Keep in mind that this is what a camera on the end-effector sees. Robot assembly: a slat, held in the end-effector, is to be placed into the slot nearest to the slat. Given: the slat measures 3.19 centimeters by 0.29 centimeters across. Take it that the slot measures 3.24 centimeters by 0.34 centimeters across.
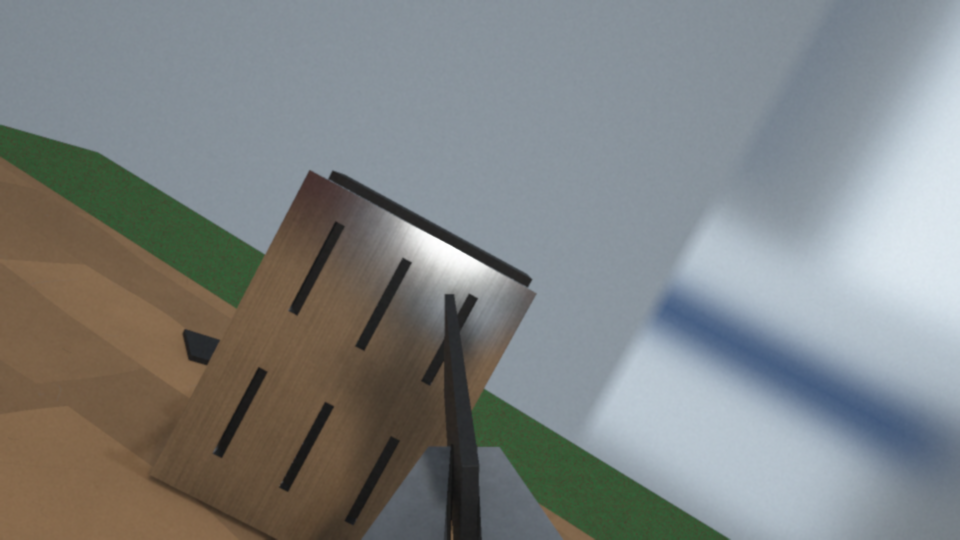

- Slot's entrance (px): [449, 339]
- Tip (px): [448, 342]
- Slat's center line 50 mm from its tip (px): [456, 420]
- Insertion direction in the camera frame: [-0.02, -0.08, 1.00]
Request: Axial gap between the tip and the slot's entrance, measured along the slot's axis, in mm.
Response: Hard to tell when looking along the axis: about 0 to 21 mm. A side view would settle it.
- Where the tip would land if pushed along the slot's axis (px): [449, 339]
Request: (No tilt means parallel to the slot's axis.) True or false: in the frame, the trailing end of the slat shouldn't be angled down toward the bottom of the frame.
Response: True
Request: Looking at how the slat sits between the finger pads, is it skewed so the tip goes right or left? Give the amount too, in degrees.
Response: Left, 4°
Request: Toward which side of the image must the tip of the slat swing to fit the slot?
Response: Right
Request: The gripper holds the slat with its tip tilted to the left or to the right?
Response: The tip is tilted to the left.
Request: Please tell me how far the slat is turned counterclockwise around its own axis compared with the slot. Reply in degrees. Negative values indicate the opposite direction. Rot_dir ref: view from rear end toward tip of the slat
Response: 28
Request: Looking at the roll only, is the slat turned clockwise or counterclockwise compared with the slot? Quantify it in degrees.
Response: Counterclockwise, 28°
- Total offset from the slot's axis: 0.1 mm
